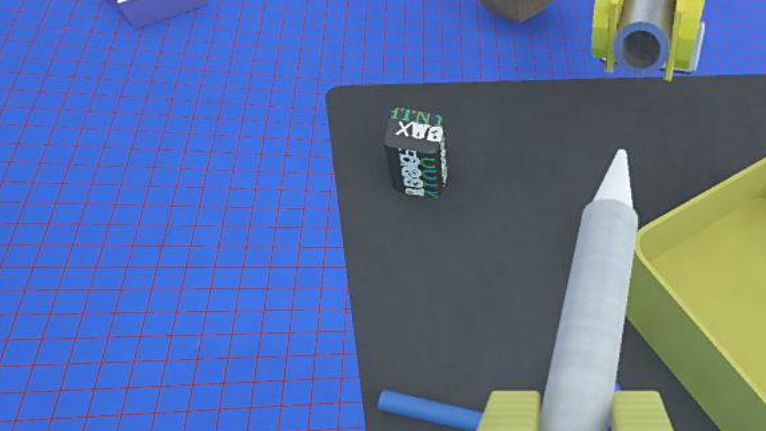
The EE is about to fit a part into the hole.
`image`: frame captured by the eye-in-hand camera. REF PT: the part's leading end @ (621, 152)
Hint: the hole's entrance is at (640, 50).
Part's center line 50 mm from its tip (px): (592, 321)
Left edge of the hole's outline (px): (621, 46)
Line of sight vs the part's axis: 42 deg

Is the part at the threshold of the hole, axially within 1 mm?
No
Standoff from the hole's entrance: 41 mm
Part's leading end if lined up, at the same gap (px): (621, 152)
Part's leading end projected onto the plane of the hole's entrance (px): (641, 50)

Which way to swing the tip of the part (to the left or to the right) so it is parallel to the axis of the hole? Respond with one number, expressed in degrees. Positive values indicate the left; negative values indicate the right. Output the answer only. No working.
-1

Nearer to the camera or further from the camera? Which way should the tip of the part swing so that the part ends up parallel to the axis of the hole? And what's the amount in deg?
Nearer, 1 deg

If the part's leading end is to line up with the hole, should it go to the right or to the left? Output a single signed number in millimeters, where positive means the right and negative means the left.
0
